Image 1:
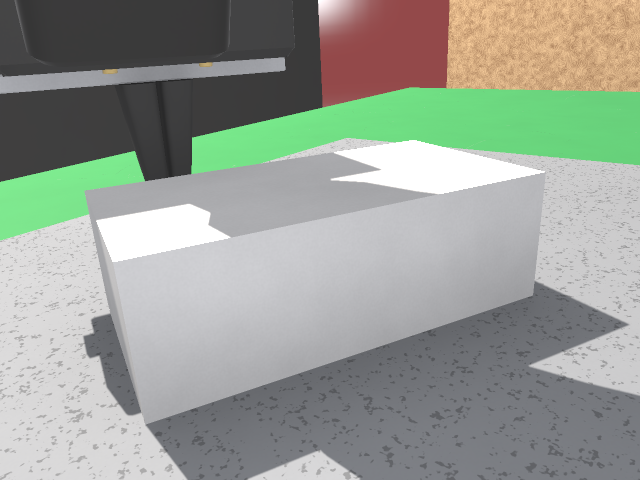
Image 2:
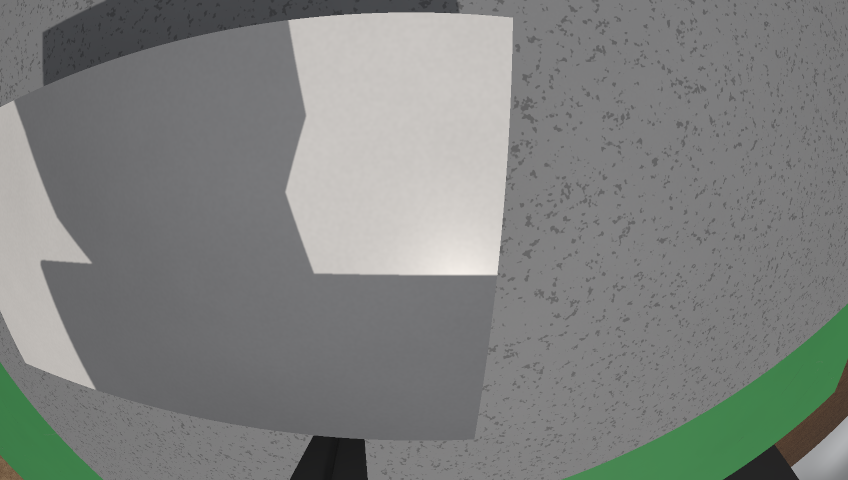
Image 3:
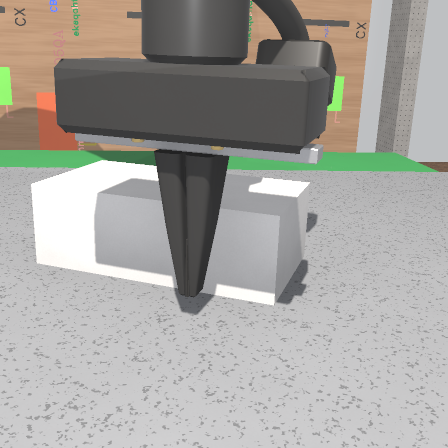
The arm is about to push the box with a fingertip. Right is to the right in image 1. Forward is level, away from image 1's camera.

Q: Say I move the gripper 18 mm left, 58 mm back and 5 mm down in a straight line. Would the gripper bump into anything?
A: Yes.
